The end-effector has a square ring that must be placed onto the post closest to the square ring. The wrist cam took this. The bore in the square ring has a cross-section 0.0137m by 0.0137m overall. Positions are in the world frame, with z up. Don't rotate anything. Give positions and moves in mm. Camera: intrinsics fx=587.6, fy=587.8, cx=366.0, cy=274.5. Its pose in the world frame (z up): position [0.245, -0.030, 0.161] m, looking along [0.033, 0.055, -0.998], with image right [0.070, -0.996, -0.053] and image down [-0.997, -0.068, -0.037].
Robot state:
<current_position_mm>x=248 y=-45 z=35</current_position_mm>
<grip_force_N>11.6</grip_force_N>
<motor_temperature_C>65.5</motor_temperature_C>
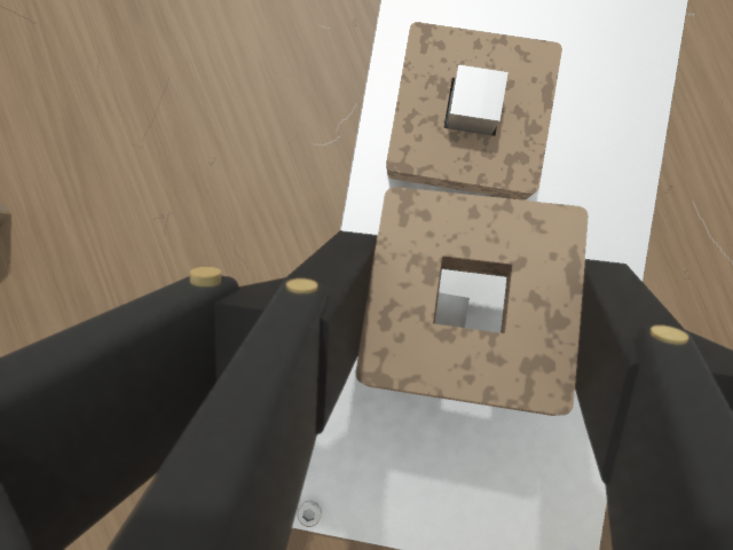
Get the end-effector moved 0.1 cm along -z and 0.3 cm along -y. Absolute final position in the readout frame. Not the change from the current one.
x=248 y=-48 z=34
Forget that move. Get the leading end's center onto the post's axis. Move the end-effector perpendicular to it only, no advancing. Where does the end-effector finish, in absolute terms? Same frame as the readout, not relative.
x=244 y=-40 z=35
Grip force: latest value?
11.6 N
